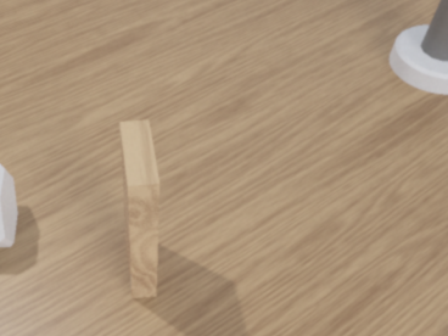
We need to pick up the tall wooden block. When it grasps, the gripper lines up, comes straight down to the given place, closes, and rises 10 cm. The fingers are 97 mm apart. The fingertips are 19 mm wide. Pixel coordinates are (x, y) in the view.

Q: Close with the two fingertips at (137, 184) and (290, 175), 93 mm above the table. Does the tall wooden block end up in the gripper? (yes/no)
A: no
